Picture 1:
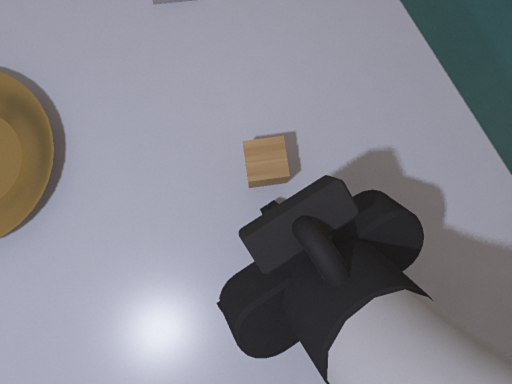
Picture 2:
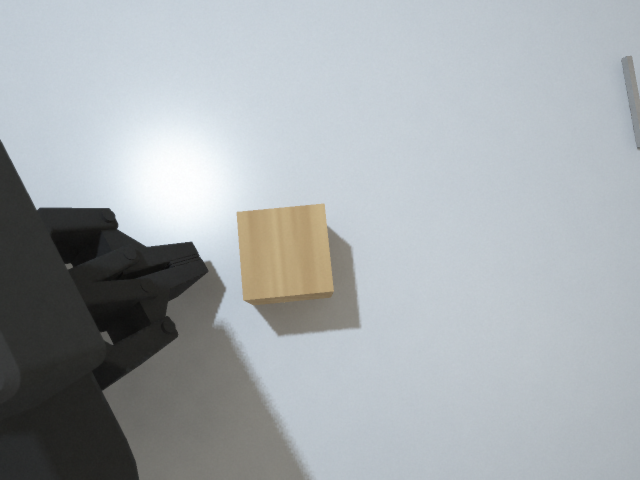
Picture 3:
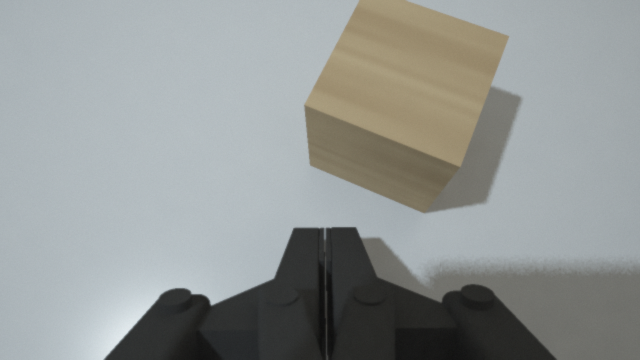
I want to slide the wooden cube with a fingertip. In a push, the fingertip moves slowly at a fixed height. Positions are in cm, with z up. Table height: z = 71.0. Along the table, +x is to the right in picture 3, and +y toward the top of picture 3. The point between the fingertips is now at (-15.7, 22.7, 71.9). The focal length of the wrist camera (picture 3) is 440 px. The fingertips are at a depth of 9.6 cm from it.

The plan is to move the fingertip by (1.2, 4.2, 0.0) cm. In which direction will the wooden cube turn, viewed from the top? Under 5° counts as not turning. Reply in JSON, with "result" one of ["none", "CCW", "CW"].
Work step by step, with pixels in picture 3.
The push goes from (325, 273) to (372, 103).
In picture 3, it goes mostly up.
The center of mass is at (397, 108). Projected to the push's height, it's at (393, 122).
The push's line passes left of the center of mass.
Pushing up, left of the center of mass, turns it clockwise.
Answer: {"result": "CW"}
